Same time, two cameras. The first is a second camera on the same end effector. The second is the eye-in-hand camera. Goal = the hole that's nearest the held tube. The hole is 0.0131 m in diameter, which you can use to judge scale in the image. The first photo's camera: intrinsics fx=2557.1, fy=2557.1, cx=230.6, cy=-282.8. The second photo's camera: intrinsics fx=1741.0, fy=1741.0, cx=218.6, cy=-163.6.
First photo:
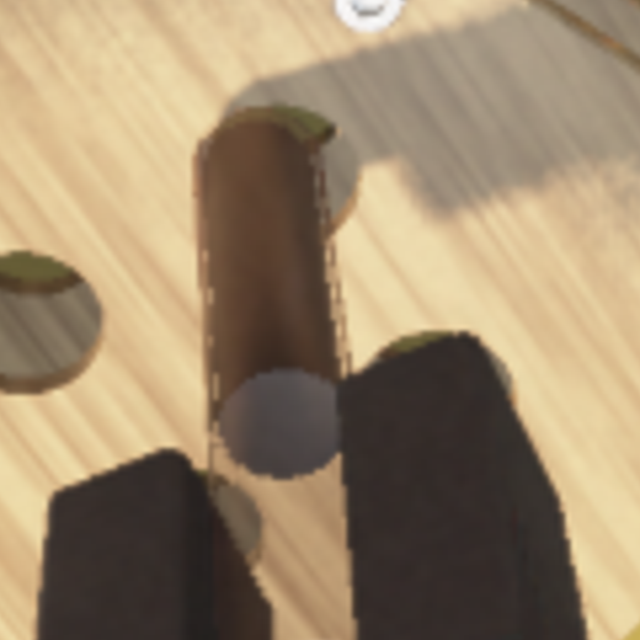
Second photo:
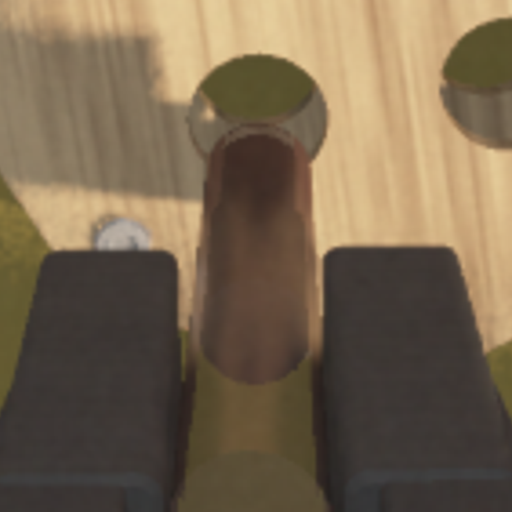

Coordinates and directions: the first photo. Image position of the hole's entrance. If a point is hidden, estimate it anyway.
(276, 180)
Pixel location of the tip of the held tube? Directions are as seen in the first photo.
(256, 157)
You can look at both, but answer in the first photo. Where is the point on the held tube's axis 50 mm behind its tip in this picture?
(302, 611)
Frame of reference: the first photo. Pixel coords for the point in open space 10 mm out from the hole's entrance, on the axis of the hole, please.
(279, 249)
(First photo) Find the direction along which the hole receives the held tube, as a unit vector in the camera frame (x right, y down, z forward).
[-0.01, -0.33, 0.94]
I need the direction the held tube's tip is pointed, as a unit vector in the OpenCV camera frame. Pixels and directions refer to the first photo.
[-0.04, -0.36, 0.93]
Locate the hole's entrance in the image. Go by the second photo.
(258, 120)
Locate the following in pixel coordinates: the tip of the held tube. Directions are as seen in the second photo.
(258, 170)
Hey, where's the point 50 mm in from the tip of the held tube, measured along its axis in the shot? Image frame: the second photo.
(251, 455)
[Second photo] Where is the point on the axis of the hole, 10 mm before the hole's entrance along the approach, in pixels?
(259, 163)
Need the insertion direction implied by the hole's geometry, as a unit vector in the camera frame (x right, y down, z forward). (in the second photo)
[0.01, -0.21, 0.98]
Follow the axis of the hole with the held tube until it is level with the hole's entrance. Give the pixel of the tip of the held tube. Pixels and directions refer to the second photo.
(258, 159)
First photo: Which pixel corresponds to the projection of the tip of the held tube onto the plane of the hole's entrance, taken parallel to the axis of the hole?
(255, 140)
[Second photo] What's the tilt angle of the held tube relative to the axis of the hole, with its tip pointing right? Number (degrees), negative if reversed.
+1
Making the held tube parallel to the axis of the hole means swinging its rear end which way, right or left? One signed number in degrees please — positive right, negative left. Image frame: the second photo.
+1
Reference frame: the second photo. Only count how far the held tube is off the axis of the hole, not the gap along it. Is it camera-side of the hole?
No.
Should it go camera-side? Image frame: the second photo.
Yes.
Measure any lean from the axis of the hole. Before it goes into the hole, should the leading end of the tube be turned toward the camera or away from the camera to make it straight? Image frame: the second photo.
toward
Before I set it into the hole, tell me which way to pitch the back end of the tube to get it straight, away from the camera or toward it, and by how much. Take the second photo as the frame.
Away from the camera by 2°
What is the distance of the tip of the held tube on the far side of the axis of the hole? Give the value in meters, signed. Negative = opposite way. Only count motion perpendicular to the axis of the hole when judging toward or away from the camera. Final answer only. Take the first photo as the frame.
-0.0035
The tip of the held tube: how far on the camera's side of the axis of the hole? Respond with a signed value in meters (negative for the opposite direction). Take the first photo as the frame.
+0.0035
